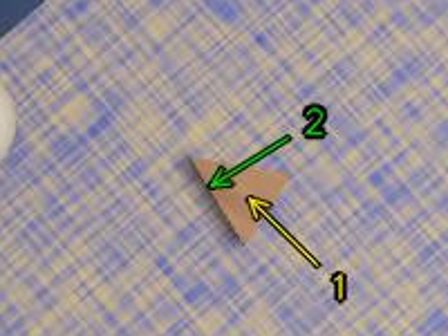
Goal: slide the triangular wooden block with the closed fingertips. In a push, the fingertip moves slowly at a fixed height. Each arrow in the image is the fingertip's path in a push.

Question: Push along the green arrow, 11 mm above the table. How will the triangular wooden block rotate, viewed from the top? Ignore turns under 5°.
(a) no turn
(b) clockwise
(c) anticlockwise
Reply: c
